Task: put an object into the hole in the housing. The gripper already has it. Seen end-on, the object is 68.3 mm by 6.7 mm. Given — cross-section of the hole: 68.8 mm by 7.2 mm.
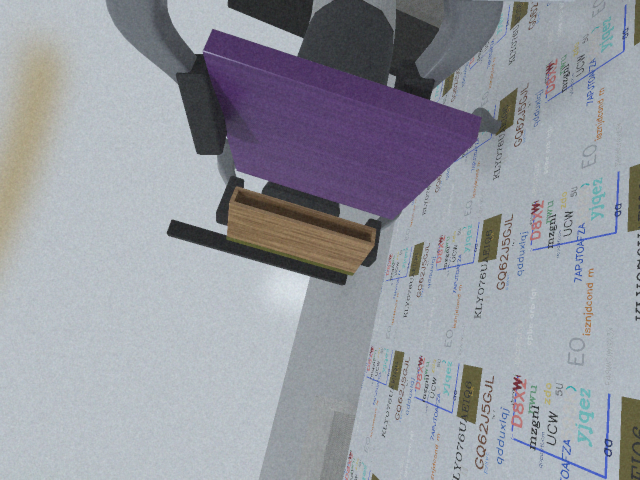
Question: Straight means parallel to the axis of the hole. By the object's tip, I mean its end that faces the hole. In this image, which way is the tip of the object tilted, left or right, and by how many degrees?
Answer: Right, 2.1 degrees
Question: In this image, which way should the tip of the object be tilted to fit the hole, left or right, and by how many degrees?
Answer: Left, 2.1 degrees
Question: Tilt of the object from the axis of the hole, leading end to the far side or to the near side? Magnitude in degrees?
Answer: far side, 20.9°
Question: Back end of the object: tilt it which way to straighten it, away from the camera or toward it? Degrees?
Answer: Away from the camera, 20.9°
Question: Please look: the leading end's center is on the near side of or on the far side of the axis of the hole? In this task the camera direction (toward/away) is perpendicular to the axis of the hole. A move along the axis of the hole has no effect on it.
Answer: near side
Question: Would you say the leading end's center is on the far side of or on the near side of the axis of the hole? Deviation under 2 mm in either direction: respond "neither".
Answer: near side
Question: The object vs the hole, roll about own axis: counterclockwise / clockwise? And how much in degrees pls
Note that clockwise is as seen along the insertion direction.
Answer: clockwise, 2.5°
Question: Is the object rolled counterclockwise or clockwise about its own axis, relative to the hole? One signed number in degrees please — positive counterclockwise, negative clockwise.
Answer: -2.5
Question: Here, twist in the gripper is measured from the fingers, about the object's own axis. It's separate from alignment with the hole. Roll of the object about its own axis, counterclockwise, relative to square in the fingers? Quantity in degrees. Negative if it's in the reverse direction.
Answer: -16.6
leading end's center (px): x=317, y=188
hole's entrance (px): x=305, y=216
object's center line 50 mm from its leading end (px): x=333, y=128
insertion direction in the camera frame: [-0.24, 0.52, 0.82]
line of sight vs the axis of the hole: 37.3°
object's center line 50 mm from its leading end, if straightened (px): x=355, y=88
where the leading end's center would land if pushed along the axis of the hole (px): x=303, y=223
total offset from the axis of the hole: 4.4 mm
